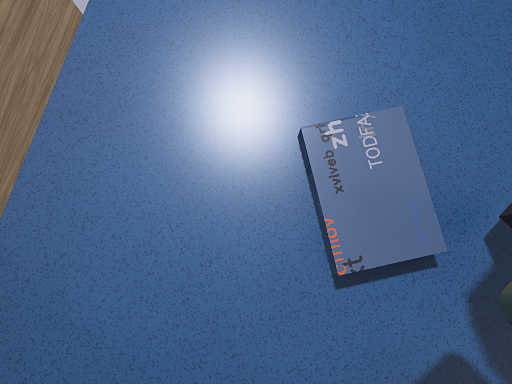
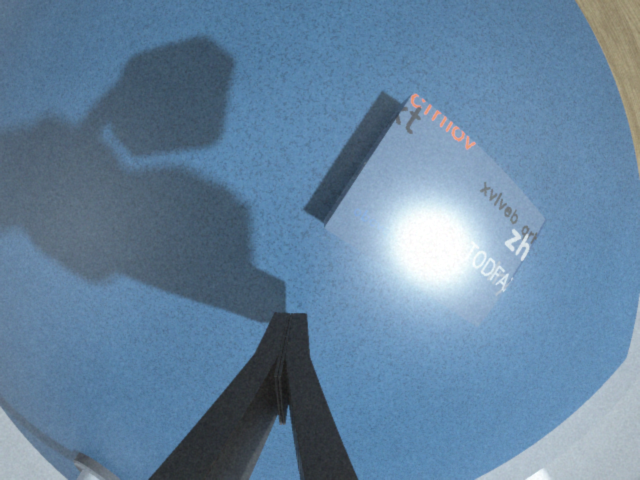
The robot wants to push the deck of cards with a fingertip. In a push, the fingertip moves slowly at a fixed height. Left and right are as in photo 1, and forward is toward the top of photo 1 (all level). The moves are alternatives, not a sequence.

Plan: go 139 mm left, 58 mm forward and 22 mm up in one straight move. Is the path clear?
Yes.

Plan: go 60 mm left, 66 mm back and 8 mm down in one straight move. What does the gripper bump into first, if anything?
Nothing

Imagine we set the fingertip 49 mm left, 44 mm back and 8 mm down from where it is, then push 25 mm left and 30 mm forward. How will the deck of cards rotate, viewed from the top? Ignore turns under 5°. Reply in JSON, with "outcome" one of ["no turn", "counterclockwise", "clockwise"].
{"outcome": "clockwise"}
